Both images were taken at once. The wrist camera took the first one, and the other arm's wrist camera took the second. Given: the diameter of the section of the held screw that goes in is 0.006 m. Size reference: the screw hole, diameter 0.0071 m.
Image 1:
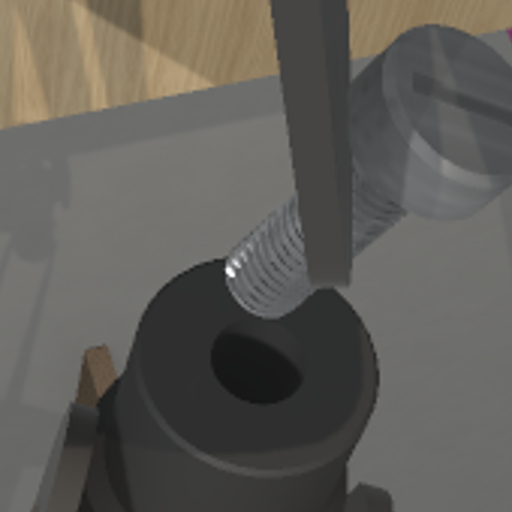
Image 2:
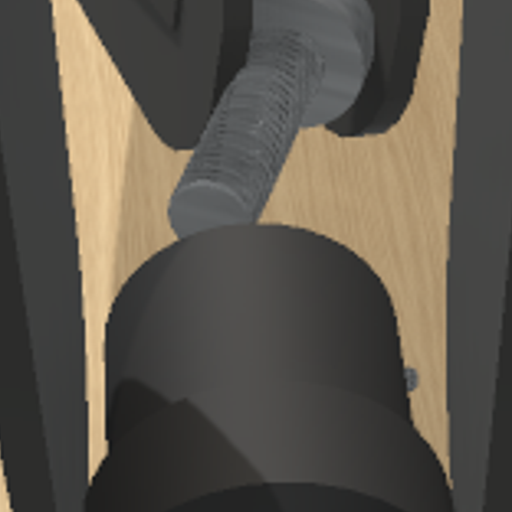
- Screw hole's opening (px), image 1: (258, 361)
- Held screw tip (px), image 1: (260, 280)
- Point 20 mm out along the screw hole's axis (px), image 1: (317, 215)
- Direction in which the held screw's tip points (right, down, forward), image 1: [-0.52, 0.46, 0.72]
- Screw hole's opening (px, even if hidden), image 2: (250, 336)
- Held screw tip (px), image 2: (209, 220)
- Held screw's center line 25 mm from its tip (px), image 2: (300, 30)
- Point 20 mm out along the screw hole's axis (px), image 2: (234, 154)
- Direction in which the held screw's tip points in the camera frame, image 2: [-0.27, 0.63, -0.73]
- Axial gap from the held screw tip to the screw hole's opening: 0.012 m
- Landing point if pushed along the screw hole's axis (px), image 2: (217, 330)
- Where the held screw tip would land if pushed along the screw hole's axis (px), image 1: (229, 361)

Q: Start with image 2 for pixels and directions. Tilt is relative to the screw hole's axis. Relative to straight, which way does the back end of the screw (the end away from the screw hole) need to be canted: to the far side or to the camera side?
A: Camera side

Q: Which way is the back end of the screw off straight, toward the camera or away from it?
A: Away from the camera, by 2.4°.

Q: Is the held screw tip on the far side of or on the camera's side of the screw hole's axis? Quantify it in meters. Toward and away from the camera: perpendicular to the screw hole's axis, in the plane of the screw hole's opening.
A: Camera's side, 0.001 m

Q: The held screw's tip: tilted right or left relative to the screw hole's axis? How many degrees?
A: Left, 17.8°

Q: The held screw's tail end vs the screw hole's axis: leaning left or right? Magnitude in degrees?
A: Right, 17.8°

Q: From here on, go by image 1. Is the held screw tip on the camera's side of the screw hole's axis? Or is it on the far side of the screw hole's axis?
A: Camera's side

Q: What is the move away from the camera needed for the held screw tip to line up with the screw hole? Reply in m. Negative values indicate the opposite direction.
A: 0.001
